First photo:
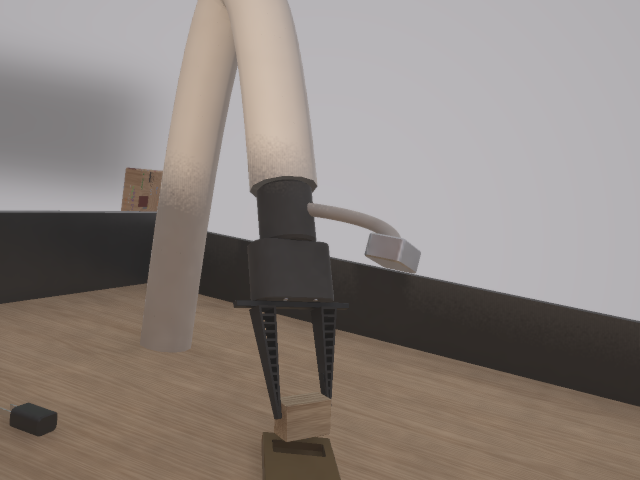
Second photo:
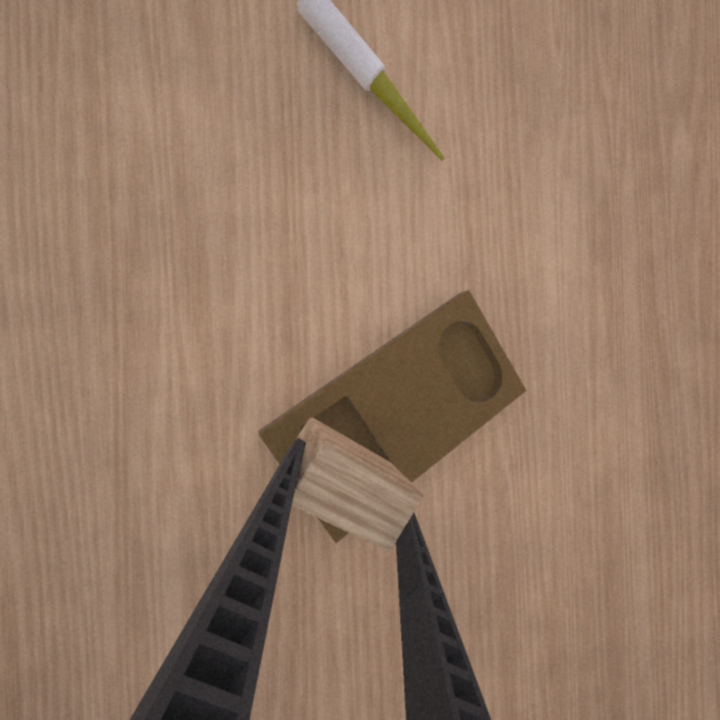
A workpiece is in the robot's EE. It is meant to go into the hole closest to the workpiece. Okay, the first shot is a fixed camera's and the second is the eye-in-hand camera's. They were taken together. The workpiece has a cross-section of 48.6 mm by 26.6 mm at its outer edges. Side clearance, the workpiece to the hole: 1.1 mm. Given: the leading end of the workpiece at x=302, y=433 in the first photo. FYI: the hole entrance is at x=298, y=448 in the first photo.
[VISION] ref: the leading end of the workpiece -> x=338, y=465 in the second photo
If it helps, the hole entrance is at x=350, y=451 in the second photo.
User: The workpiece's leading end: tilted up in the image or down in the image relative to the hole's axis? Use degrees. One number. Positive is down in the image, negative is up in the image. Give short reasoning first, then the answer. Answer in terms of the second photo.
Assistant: Leading end at x=338, y=465
30 mm back along its center line: x=356, y=493
If it were straight, that would be at x=353, y=486
The difference has a component of 7.8 px down in the image
At about 2.55 px/mm, that's 7.8 / 2.55 = 3.1 mm
Its tail end leans asin(3.1 / 30) = 6° that way, so its leading end points up in the image
Final answer: -6
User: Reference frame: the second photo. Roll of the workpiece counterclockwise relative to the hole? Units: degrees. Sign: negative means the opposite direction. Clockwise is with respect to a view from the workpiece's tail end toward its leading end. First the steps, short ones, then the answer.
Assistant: Across its leading end, its midline runs from x=323, y=488 to x=352, y=441
Matched to the hole, that would run from x=315, y=481 to x=360, y=449
So it's rolled about 24° counterclockwise
Final answer: 24
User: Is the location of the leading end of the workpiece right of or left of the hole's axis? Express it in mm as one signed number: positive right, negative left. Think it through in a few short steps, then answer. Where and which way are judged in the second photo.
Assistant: Leading end at x=338, y=465, hole at x=350, y=451
Gap along the axis ≈ 11.0 mm
Pushed straight in, it lands at x=333, y=459
Its miss has a component of 17.2 px left
Scale that way ≈ 1.95 px/mm
Offset = 17.2 / 1.95 = 8.8 mm
Final answer: -8.8
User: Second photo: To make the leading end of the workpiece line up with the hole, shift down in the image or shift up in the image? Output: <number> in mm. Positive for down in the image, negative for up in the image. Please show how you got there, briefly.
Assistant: Leading end at x=338, y=465, hole at x=350, y=451
Gap along the axis ≈ 11.0 mm
Pushed straight in, it lands at x=333, y=459
Its miss has a component of 6.1 px down in the image
Scale that way ≈ 1.99 px/mm
Offset = 6.1 / 1.99 = 3.1 mm
Final answer: -3.1
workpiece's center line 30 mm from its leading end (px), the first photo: x=303, y=403
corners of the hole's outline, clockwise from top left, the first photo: x=272, y=439, x=323, y=444, x=326, y=457, x=273, y=451
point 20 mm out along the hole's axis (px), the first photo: x=301, y=428
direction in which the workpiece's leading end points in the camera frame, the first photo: [-0.04, 0.99, 0.09]
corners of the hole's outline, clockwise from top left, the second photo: x=298, y=428, x=346, y=394, x=399, y=474, x=354, y=509
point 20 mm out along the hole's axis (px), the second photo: x=361, y=462
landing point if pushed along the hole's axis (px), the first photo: x=300, y=444
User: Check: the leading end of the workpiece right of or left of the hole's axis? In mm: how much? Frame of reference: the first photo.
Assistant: right, 1.1 mm
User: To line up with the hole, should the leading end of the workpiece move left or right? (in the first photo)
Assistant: left
